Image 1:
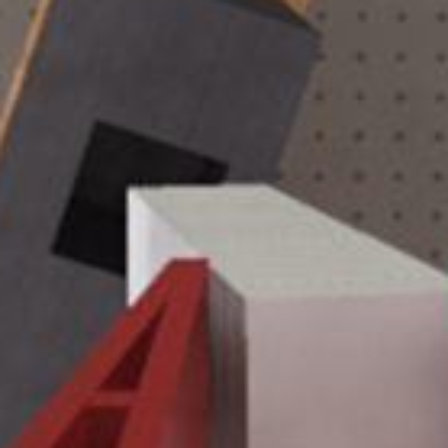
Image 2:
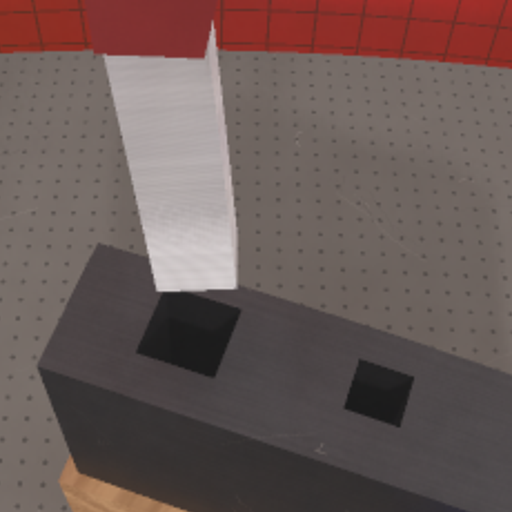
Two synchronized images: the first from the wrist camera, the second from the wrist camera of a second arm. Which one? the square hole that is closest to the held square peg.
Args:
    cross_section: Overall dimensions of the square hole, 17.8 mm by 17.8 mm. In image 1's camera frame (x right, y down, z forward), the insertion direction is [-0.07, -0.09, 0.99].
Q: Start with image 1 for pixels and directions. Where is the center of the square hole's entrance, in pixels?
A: x=140, y=208
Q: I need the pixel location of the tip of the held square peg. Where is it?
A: x=197, y=255
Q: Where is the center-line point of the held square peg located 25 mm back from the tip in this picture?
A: x=234, y=290
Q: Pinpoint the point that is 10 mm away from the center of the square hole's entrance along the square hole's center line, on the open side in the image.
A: x=139, y=226
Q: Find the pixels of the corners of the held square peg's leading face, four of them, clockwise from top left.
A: x=128, y=188, x=264, y=184, x=265, y=321, x=129, y=327
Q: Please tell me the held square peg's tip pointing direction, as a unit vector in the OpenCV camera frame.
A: [-0.20, 0.01, 0.98]
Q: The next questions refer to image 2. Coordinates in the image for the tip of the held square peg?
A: x=197, y=259
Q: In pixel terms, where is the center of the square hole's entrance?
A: x=189, y=330
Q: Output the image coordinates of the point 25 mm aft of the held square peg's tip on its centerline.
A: x=183, y=170
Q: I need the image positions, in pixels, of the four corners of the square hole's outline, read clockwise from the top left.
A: x=165, y=285, x=242, y=309, x=214, y=378, x=135, y=352
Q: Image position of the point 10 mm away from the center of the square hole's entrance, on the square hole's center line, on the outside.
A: x=188, y=307
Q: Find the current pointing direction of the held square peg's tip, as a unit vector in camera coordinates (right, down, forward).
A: [0.12, 0.50, 0.86]
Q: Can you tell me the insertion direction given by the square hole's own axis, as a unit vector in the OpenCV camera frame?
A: [0.03, 0.39, 0.92]
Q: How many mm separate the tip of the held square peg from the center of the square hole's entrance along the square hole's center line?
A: 17 mm
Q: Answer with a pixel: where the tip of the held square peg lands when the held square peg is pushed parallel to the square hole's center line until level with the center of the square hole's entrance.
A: x=198, y=303
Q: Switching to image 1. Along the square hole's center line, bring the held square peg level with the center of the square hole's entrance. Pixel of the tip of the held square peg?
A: x=194, y=222
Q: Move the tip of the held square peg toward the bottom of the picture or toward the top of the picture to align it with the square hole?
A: up
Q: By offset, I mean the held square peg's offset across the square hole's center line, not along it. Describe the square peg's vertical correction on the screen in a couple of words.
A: Move it up
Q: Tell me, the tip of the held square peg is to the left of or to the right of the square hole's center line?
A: right
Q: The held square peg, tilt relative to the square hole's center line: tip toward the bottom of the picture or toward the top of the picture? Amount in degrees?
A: down, 5°
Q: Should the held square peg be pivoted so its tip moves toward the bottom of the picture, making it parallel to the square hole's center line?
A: no
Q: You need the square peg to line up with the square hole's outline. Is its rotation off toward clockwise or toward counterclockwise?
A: It's off toward counterclockwise.
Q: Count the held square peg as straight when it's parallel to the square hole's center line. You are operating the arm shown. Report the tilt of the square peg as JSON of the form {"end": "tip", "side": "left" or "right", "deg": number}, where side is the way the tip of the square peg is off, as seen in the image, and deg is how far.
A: {"end": "tip", "side": "left", "deg": 7}
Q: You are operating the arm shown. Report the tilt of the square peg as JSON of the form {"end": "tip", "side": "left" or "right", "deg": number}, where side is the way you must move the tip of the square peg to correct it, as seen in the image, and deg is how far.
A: {"end": "tip", "side": "right", "deg": 7}
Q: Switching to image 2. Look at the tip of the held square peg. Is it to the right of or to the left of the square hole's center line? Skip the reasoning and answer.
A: right
